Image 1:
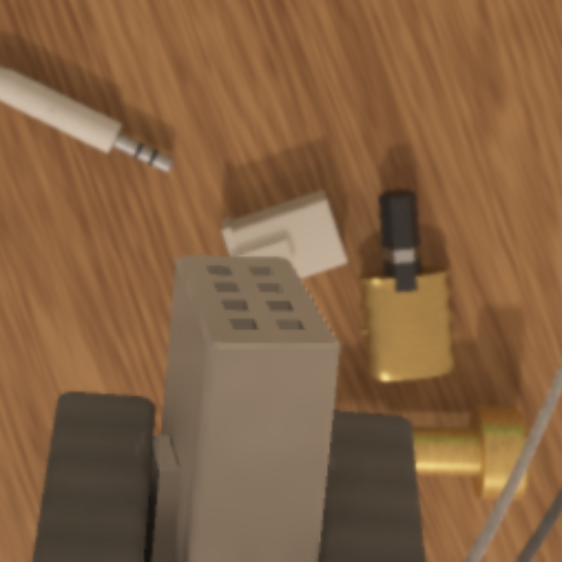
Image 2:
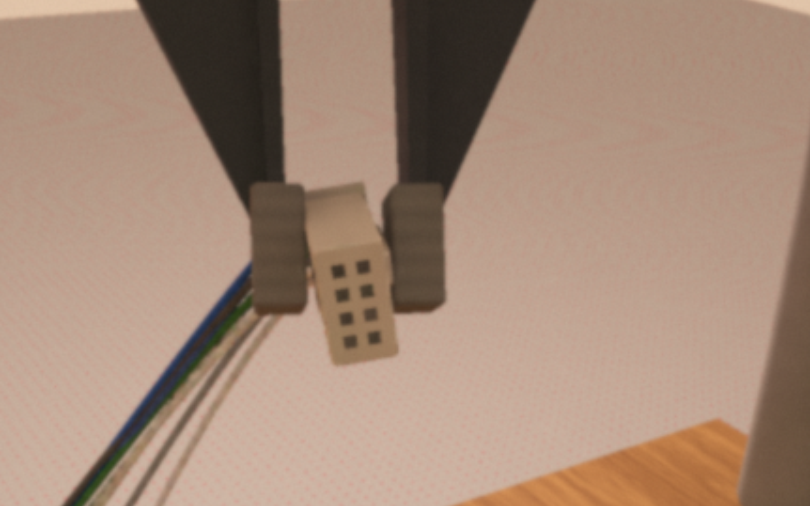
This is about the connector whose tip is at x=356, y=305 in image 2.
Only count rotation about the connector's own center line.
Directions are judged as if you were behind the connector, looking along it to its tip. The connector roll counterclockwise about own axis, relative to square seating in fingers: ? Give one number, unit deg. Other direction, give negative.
-10

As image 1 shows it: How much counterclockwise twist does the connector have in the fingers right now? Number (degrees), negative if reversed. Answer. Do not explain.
10

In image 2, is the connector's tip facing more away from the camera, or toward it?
toward
